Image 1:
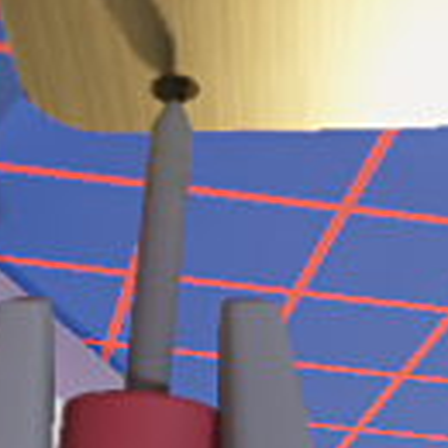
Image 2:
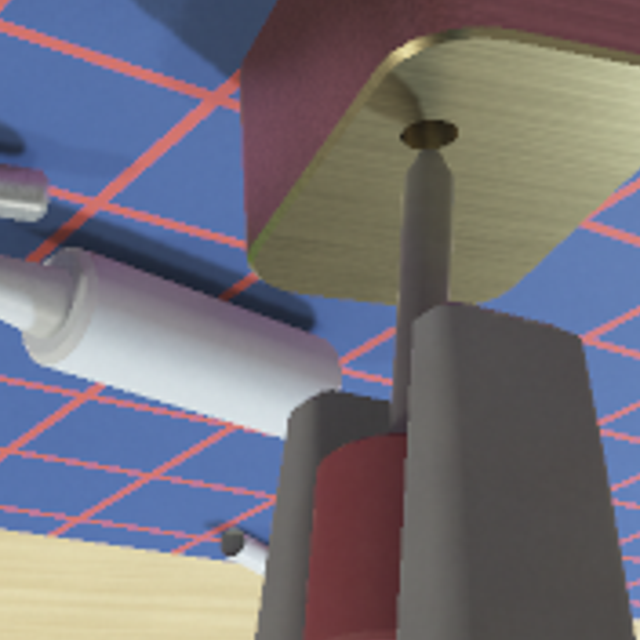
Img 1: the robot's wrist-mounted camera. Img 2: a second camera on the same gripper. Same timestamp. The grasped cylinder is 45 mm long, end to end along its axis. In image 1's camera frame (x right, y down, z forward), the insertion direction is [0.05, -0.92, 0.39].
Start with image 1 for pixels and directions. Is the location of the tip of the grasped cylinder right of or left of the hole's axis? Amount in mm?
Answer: Right, 0.1 mm
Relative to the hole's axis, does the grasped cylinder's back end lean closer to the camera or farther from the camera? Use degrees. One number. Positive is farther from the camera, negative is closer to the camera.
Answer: 9
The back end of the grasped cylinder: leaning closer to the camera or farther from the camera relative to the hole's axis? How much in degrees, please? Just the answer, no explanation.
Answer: Farther, 9°
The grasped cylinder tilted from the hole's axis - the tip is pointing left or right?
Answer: Right
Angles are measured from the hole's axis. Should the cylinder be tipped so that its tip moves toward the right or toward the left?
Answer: Its tip should move toward the left.
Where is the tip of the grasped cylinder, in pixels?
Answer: [174, 106]
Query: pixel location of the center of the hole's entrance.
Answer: [173, 89]
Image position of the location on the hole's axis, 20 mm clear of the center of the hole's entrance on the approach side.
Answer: [166, 277]
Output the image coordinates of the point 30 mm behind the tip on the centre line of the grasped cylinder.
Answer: [143, 417]
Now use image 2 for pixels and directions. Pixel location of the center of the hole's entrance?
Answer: [429, 135]
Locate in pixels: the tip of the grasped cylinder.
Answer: [430, 155]
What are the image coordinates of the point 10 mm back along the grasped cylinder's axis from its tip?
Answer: [425, 257]
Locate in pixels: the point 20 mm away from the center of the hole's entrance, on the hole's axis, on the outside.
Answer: [448, 357]
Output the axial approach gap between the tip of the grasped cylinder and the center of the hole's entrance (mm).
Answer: 1.9 mm
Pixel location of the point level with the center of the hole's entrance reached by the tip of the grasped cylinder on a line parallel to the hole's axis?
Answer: [428, 135]
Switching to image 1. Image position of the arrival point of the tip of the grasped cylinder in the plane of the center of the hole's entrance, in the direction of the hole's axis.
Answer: [174, 89]
